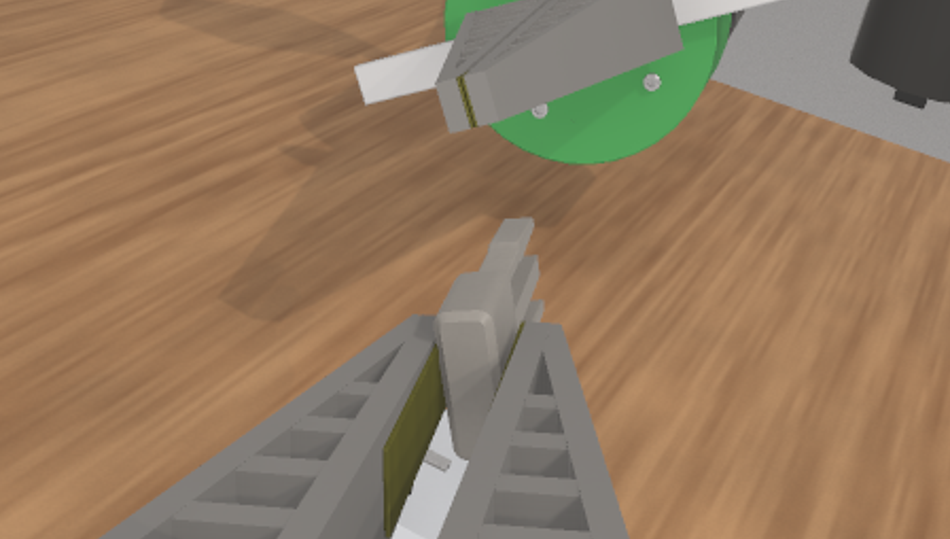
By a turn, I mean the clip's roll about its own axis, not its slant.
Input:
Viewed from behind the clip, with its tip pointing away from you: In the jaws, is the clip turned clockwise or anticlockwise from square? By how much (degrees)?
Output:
8 degrees anticlockwise

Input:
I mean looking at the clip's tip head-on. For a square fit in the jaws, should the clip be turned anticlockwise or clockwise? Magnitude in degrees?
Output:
8 degrees anticlockwise
